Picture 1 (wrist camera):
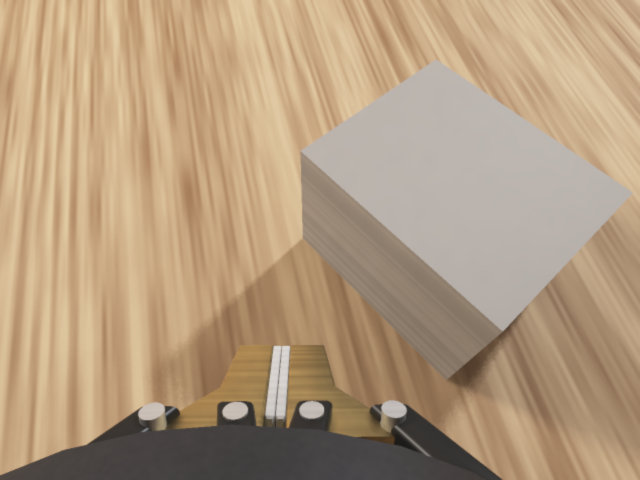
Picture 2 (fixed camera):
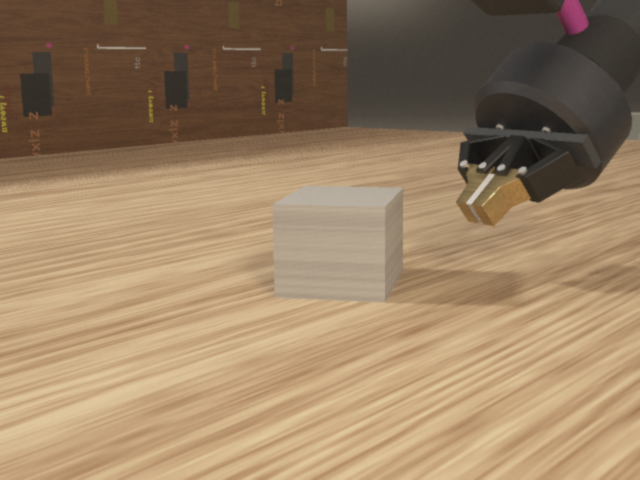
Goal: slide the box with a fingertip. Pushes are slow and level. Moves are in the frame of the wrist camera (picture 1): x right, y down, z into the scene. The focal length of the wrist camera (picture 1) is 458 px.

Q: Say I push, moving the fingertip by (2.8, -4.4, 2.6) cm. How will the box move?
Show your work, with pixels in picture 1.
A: The push goes from (282, 373) to (382, 199).
In picture 1, it goes mostly up.
The center of mass is at (441, 219). Projected to the push's height, it's at (454, 191).
The push's line passes left of the center of mass.
Pushing up, left of the center of mass, turns it clockwise.
Answer: It slides, and turns clockwise by about 10° (seen from above).

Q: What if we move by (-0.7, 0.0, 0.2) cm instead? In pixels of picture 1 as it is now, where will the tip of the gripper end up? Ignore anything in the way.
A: (254, 371)

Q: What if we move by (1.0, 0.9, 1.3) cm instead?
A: (323, 393)

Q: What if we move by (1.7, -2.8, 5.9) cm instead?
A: (342, 252)
